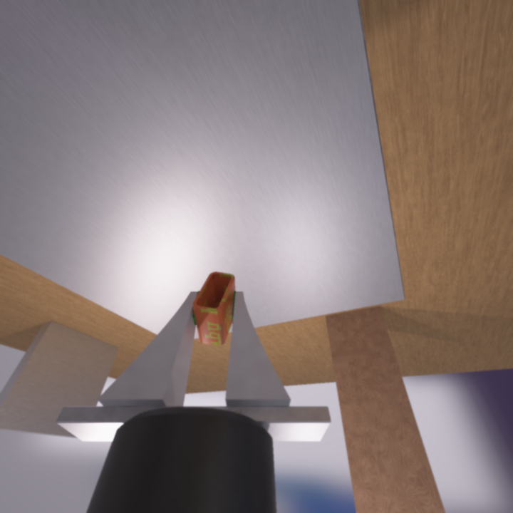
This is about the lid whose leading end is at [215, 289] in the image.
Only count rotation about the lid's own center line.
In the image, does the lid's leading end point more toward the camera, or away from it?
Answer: Toward

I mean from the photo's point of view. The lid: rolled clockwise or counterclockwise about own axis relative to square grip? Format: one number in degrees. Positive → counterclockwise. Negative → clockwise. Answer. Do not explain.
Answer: -12.7
